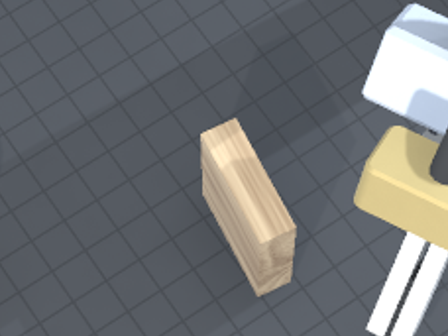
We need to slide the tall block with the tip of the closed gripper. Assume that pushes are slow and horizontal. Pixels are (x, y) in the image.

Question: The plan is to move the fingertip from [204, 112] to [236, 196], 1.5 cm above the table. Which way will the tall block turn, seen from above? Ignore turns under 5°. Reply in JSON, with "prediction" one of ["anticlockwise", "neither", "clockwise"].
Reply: {"prediction": "neither"}

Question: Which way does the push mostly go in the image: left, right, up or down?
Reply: down
